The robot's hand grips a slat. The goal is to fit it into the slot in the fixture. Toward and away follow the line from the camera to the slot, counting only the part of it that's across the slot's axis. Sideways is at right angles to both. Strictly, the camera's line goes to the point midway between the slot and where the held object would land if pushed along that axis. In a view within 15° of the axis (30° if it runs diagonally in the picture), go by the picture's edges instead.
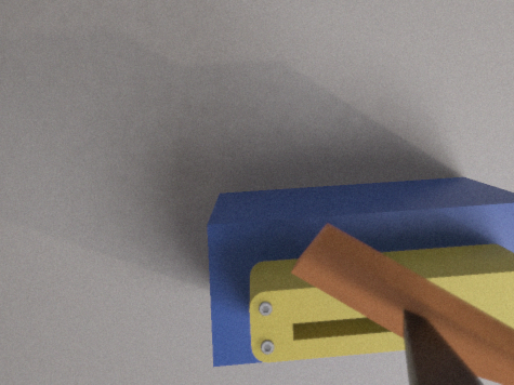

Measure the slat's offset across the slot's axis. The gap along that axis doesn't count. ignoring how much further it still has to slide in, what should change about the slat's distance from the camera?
make it farther
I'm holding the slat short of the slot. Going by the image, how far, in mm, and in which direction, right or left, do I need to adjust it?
1 mm, right
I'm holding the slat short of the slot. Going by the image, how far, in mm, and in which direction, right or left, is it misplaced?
1 mm, left
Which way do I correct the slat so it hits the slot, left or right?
right
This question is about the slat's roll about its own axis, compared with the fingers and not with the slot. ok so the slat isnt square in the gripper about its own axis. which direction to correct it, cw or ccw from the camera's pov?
ccw
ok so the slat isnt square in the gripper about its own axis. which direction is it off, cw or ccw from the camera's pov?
cw
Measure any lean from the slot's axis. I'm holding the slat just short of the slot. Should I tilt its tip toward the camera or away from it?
Toward the camera.
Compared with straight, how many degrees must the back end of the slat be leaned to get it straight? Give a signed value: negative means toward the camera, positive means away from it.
+16°
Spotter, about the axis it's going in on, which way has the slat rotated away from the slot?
Clockwise
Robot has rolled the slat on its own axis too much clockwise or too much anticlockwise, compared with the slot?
clockwise
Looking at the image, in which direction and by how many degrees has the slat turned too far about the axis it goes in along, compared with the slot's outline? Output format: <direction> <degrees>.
clockwise 33
